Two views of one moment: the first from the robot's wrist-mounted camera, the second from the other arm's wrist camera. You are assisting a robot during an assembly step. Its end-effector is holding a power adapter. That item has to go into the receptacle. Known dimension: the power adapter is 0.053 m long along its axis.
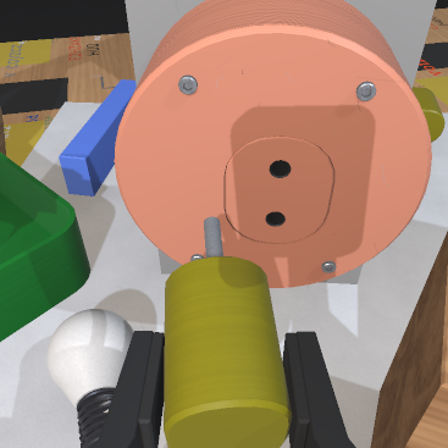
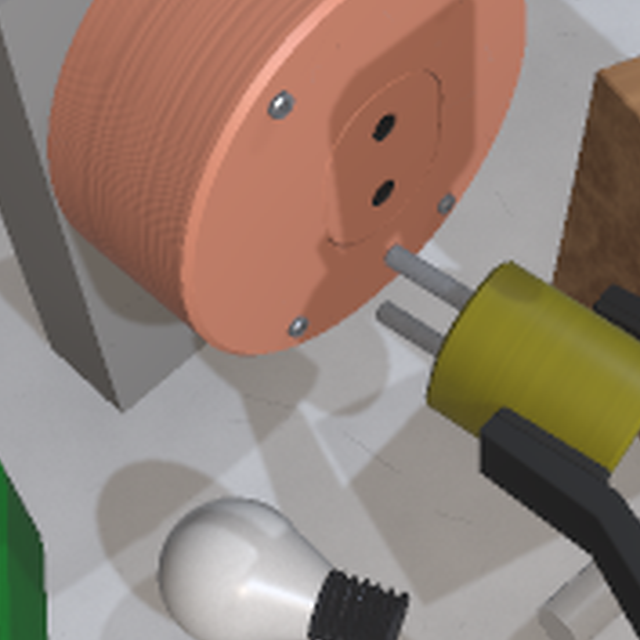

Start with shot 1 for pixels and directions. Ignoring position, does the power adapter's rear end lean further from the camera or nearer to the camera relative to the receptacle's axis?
Further

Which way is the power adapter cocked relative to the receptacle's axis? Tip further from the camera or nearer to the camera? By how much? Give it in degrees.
Nearer, 5°

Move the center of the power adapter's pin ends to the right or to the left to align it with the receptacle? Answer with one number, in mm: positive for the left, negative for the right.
-18

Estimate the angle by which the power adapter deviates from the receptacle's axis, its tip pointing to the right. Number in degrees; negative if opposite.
-9

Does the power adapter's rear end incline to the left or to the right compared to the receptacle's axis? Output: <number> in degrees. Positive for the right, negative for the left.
9

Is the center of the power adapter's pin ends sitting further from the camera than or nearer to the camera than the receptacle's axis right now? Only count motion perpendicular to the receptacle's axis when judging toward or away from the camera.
Further

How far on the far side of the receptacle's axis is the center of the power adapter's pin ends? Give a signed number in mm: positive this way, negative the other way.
6
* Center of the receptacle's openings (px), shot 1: (277, 195)
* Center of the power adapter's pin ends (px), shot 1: (212, 244)
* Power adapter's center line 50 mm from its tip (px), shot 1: (227, 421)
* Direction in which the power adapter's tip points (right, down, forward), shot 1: [-0.09, -0.73, 0.68]
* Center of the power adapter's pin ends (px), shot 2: (384, 282)
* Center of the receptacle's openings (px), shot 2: (384, 161)
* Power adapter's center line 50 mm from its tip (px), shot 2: (616, 429)
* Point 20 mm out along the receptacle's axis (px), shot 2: (462, 216)
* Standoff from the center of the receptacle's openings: 18 mm
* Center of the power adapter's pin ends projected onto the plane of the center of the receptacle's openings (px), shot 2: (317, 231)
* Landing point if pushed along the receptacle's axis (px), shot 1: (217, 205)
